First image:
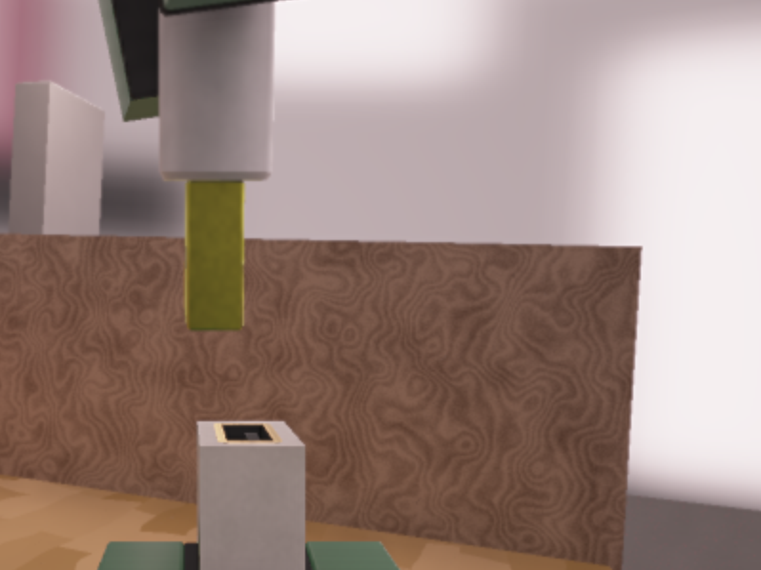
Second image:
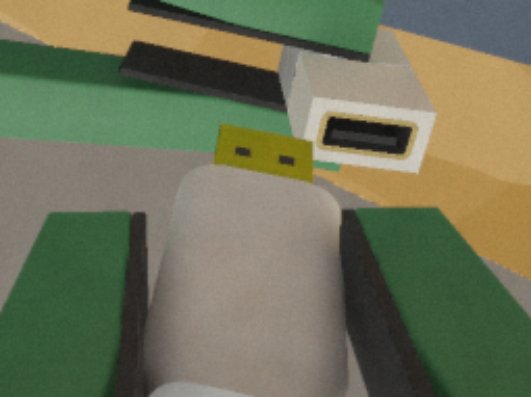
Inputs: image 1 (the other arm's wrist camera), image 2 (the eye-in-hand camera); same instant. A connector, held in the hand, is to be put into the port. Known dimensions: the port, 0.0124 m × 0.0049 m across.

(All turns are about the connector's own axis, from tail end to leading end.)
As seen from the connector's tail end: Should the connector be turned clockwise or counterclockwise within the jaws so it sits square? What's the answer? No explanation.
Counterclockwise
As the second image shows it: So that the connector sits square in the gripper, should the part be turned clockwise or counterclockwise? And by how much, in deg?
Counterclockwise, 8 deg
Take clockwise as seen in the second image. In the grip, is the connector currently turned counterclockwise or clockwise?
Clockwise
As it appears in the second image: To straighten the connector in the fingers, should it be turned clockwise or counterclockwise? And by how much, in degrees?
Counterclockwise, 8 deg
